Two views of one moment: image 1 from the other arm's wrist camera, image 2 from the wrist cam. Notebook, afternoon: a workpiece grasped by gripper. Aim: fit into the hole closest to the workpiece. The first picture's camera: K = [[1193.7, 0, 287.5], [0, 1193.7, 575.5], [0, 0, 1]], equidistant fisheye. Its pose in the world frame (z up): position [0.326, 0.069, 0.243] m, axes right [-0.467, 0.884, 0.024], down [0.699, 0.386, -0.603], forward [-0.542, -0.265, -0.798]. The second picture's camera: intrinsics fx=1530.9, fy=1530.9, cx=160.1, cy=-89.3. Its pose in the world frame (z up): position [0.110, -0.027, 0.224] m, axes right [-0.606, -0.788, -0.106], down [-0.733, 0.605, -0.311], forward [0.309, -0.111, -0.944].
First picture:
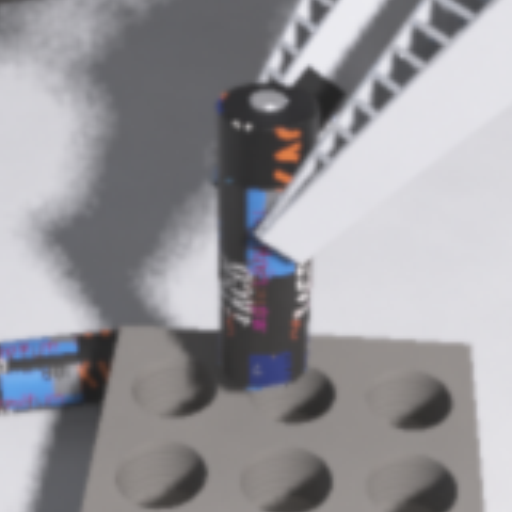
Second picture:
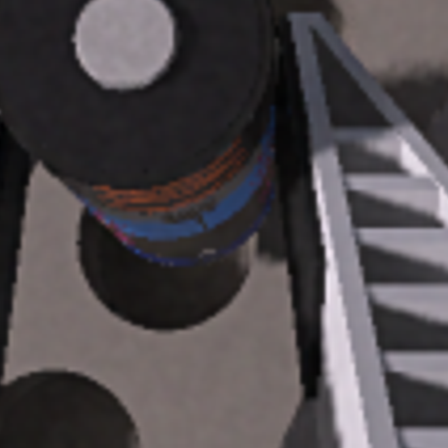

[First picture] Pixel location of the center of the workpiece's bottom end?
(263, 362)
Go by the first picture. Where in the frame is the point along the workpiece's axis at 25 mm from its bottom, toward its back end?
(264, 279)
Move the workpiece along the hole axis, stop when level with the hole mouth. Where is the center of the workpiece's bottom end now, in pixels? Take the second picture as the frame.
(191, 185)
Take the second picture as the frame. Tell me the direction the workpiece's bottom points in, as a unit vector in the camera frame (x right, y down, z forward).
[0.07, 0.30, 0.95]
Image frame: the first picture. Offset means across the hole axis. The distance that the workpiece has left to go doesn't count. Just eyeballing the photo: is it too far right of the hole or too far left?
It's too far left.
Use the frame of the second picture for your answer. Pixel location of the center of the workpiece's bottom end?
(184, 173)
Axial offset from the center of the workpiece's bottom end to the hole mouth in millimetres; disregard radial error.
9.7 mm
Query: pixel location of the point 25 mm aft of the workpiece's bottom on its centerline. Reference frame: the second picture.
(170, 139)
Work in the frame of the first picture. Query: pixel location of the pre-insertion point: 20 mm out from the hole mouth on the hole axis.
(294, 331)
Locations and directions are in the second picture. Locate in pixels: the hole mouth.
(165, 238)
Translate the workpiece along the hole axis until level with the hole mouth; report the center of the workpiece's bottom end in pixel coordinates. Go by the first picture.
(263, 391)
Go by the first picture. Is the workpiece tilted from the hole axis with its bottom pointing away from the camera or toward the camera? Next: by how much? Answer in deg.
2 degrees toward
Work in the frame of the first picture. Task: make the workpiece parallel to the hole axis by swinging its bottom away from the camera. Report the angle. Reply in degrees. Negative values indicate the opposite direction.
2
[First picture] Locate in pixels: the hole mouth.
(292, 392)
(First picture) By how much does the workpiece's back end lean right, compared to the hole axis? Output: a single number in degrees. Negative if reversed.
0
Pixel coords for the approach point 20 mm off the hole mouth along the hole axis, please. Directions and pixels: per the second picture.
(146, 218)
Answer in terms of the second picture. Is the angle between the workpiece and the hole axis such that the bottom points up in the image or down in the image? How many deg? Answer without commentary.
1 degree up
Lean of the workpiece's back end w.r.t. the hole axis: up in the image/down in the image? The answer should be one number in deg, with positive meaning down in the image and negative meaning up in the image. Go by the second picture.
1
